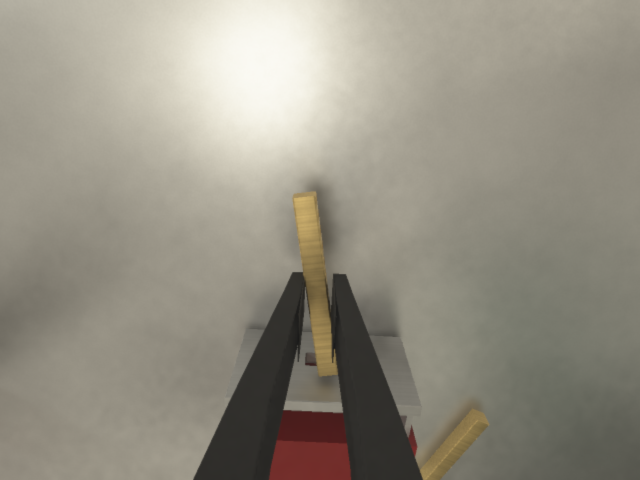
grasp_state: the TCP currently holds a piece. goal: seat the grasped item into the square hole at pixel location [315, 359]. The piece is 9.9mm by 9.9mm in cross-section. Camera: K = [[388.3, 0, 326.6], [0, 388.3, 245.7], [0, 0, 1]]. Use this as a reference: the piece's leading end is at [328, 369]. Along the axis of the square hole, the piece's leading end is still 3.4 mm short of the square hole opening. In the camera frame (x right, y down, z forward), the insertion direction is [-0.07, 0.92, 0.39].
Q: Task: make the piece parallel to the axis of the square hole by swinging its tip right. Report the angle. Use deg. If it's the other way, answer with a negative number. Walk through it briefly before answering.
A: Tip at [328, 369]
50 mm back along its center line: [315, 279]
If it were straight, that would be at [336, 281]
The difference has a component of 20.8 px left
At about 2.19 px/mm, that's 20.8 / 2.19 = 9.5 mm
Its tail end leans asin(9.5 / 50) = 11° that way, so its tip points right
Final answer: -11

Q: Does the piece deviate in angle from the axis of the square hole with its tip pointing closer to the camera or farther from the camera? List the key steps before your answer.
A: Tip at [328, 369]
50 mm back along its center line: [315, 279]
If it were straight, that would be at [336, 281]
The difference has a component of 2.8 px farther from the camera
At about 1.03 px/mm, that's 2.8 / 1.03 = 2.7 mm
Its tail end leans asin(2.7 / 50) = 3° that way, so its tip points closer to the camera
Final answer: Closer

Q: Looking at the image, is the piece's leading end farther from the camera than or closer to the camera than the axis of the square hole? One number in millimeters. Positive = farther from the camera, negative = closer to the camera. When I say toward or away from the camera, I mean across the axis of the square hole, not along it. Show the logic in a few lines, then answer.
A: Tip at [328, 369], square hole at [315, 359]
Gap along the axis ≈ 3.4 mm
Pushed straight in, it lands at [327, 374]
Its miss has a component of 14.1 px closer to the camera
Scale that way ≈ 1.3 px/mm
Offset = 14.1 / 1.3 = 10.8 mm
Final answer: -10.8
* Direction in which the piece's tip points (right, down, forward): [0.11, 0.94, 0.33]
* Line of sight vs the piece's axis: 53°
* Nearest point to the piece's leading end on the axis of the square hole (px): [315, 354]
